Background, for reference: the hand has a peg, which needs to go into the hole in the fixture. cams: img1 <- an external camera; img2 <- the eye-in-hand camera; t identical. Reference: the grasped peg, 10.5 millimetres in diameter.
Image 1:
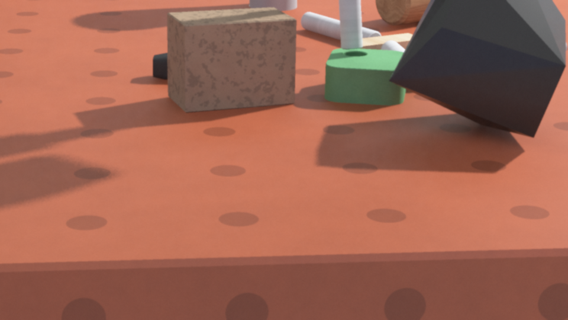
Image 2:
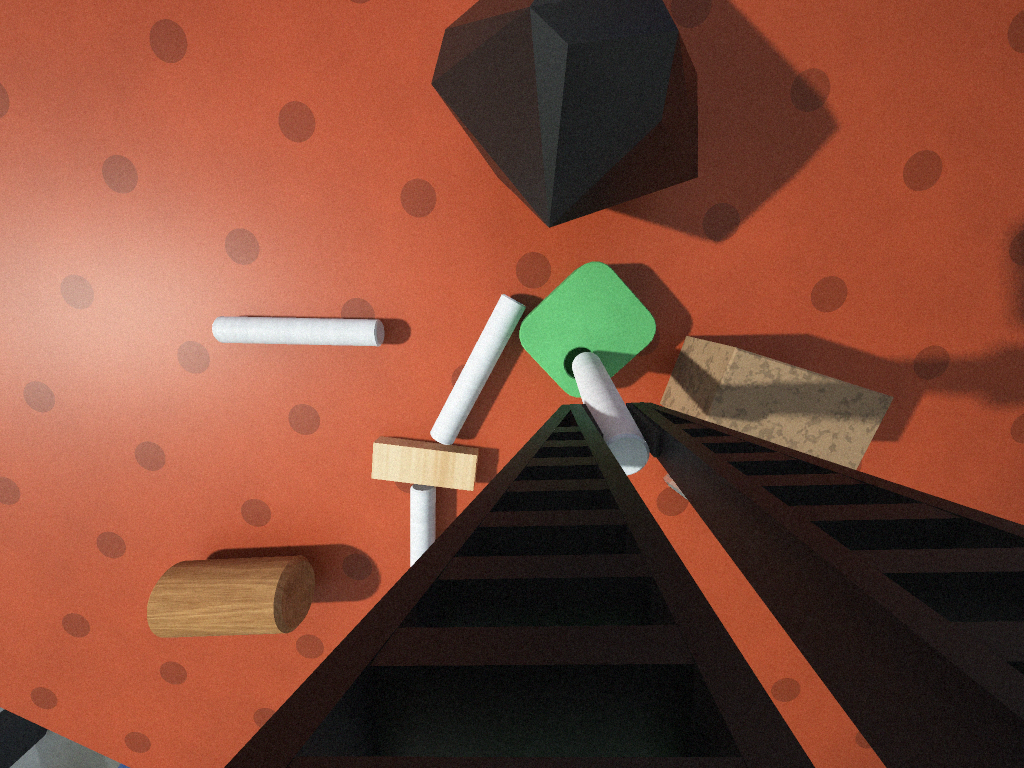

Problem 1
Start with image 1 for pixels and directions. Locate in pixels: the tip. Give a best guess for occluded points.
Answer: [352, 48]

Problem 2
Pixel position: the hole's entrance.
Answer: [354, 53]

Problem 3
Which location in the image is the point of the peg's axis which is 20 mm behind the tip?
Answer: [349, 6]

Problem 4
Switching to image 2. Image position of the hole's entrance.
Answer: [580, 363]

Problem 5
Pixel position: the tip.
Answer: [586, 365]

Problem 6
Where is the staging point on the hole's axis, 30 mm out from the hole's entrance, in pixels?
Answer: [594, 379]

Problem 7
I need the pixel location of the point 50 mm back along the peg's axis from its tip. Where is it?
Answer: [613, 427]

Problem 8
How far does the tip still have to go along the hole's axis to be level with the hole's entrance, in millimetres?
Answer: 3 mm

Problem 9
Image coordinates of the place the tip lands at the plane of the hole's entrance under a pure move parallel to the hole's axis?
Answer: [585, 364]

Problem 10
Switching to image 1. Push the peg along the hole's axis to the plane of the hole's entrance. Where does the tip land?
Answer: [351, 53]

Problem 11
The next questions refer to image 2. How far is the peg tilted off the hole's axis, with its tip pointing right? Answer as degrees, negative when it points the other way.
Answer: 1

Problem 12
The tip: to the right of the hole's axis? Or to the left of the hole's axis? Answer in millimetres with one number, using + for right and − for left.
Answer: 2

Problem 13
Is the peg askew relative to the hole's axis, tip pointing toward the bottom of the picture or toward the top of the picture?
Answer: up

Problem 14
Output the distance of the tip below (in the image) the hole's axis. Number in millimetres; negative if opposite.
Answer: 0
